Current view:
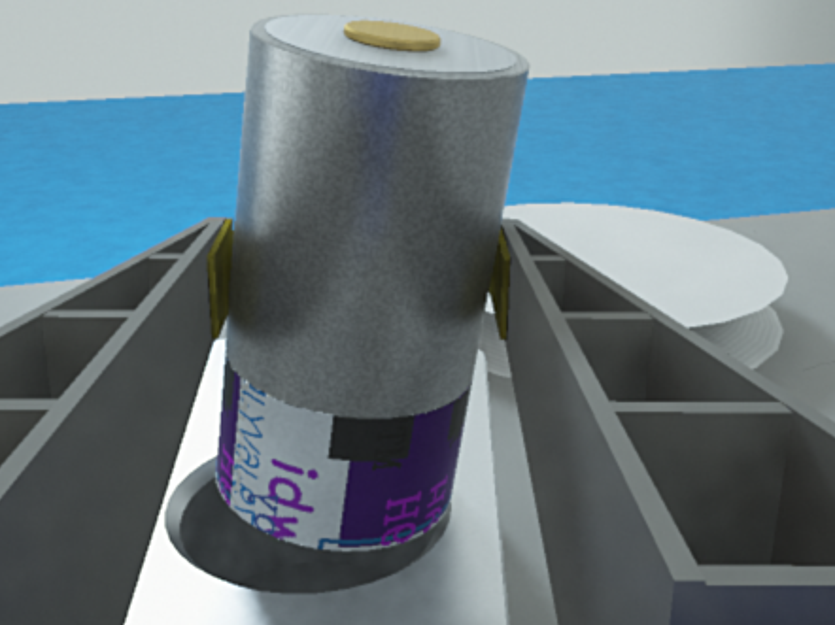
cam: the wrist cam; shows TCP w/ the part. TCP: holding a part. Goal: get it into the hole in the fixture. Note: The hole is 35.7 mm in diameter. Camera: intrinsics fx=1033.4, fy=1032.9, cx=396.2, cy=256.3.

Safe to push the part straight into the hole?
Not yet. Swing the part's top 7 deg left and 3 deg farther from the camera, pivoting on its tip. Move the part 0.0036 m left and 0.0012 m closer to the camera. Then push it straight in.
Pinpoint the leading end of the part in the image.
(334,476)
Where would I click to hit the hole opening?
(308,502)
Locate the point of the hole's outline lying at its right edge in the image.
(436,497)
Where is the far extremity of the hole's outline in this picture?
(308,439)
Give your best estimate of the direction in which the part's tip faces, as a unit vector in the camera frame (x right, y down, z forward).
[-0.13, 0.92, 0.37]
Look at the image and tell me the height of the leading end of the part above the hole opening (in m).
0.0032
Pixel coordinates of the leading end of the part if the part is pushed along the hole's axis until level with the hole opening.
(335,496)
